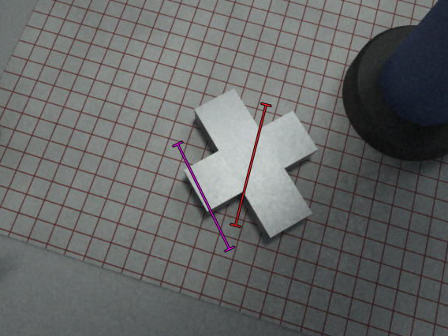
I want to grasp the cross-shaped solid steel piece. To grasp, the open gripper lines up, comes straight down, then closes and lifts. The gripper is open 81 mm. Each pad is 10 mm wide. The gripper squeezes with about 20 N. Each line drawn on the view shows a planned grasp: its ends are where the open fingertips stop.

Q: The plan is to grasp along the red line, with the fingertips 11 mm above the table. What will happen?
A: It's held firmly, and lifts cleanly.
